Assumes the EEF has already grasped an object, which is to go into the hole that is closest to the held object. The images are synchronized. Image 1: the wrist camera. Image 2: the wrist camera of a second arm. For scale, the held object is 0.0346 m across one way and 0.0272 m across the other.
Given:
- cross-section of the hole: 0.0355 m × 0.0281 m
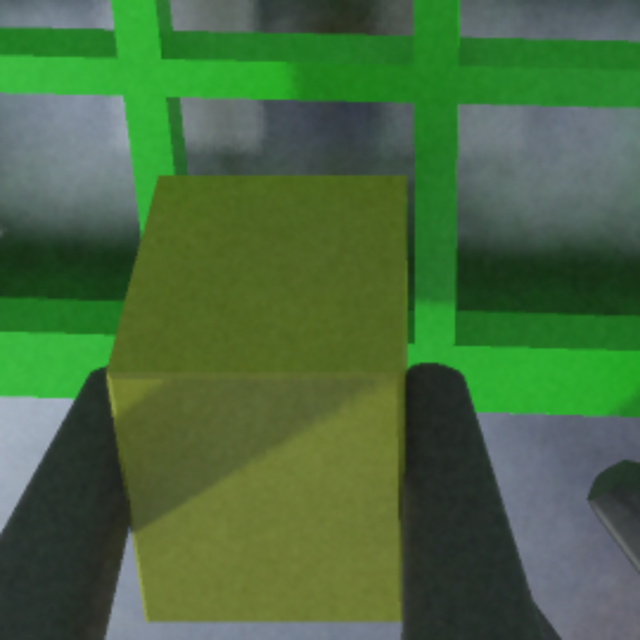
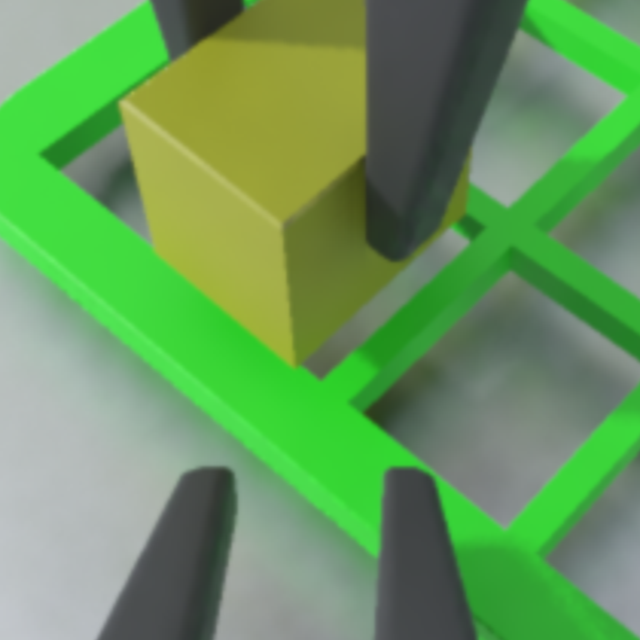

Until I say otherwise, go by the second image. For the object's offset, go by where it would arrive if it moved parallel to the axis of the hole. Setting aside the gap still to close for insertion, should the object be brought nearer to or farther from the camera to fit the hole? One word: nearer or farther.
farther

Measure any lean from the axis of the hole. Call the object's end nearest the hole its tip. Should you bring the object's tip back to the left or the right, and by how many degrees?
The right, 2°

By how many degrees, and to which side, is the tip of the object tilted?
2° to the left

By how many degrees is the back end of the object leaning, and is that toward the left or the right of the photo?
2°, toward the right.

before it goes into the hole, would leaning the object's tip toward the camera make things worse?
no

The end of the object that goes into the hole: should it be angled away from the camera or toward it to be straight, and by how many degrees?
Toward the camera, 2°

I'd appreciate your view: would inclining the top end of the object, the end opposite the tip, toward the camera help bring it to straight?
No

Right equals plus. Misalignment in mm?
-3 mm
